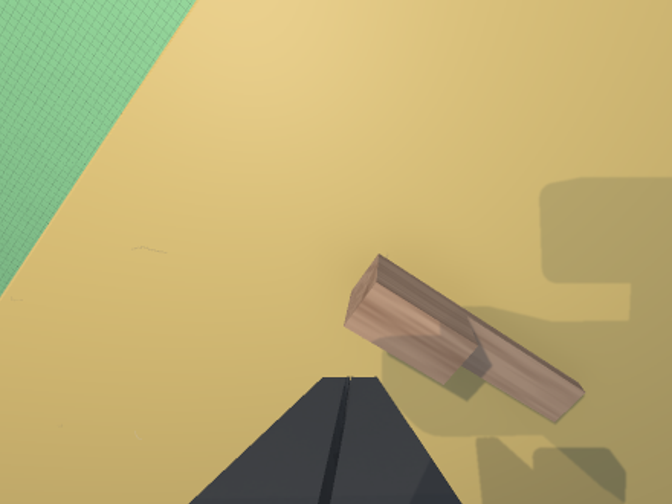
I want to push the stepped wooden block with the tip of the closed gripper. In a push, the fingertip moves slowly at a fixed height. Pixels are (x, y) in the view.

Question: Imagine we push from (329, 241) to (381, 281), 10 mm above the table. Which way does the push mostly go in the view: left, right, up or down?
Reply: right

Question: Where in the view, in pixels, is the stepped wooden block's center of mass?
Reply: (440, 331)

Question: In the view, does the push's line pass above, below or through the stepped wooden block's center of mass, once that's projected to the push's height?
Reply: Through it

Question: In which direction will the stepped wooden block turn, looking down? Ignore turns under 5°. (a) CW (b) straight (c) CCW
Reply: b
